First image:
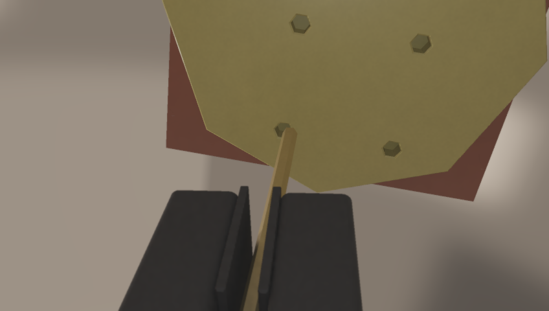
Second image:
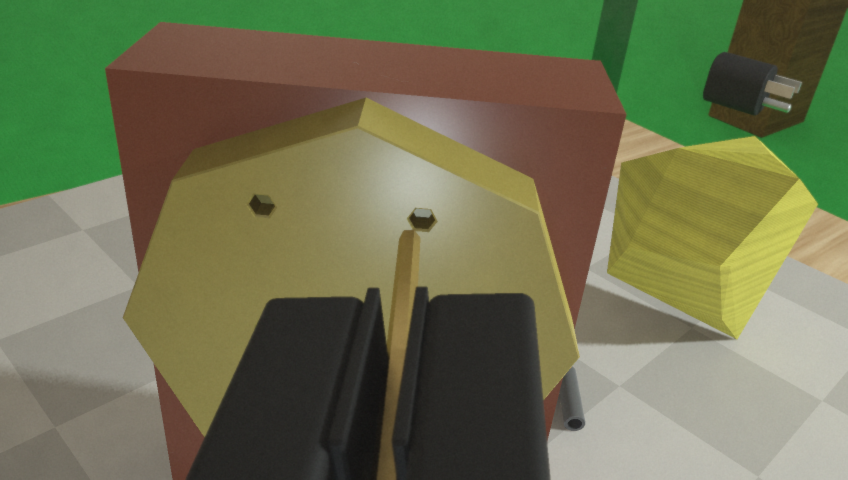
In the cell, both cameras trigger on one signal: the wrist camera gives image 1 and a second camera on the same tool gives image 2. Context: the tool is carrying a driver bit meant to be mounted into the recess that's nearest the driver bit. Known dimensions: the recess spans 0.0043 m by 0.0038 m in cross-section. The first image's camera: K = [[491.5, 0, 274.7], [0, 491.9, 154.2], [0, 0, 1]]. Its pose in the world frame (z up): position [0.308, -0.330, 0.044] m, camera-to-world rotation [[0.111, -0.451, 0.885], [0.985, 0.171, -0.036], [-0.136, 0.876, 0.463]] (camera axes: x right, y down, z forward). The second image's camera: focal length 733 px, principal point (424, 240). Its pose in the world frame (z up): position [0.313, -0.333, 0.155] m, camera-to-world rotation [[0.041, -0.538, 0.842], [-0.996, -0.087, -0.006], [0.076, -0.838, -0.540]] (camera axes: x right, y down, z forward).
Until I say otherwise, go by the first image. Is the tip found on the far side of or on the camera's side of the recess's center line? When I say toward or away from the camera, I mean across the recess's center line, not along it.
camera's side
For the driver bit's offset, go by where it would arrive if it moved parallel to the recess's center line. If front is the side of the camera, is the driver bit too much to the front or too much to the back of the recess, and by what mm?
Too much to the front, 1.6 mm.
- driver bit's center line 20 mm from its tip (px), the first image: (278, 185)
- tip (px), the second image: (409, 237)
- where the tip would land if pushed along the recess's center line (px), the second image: (410, 226)
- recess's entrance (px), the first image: (283, 131)
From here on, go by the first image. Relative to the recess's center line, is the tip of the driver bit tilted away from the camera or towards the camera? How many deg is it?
8° towards
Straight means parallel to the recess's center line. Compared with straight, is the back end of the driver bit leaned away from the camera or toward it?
Away from the camera
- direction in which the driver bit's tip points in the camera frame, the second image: [0.02, -0.42, 0.91]
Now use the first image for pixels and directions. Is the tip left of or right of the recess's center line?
right
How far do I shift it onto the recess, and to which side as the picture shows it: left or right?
1.7 mm to the left
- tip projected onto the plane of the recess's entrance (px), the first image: (291, 126)
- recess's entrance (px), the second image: (422, 220)
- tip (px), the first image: (290, 132)
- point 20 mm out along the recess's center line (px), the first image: (273, 171)
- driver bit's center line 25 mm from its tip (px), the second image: (402, 318)
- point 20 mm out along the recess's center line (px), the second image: (415, 293)
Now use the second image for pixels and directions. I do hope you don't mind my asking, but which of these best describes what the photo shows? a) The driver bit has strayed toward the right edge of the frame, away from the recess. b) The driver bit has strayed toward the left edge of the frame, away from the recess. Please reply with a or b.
b
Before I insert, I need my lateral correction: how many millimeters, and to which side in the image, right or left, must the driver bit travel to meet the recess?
1.7 mm, right
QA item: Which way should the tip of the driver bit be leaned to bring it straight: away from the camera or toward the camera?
The tip should be leaned 8° toward the camera.
